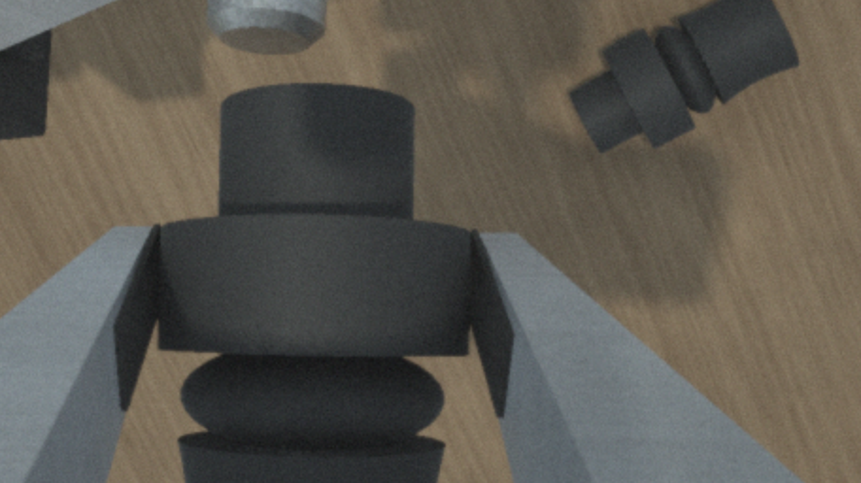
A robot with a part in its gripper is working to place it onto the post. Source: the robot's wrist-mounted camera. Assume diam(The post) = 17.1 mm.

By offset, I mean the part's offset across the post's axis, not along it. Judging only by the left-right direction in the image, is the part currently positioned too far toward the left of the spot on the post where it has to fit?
No
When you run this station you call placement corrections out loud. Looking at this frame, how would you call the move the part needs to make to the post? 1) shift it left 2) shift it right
1
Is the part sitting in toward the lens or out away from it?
out
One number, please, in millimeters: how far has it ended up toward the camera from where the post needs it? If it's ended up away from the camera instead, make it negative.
-2.3 mm
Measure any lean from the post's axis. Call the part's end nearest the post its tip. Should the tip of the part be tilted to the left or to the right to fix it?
The tip should be tilted to the right.
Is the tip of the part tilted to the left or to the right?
The tip is tilted to the left.
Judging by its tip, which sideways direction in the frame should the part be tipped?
Right
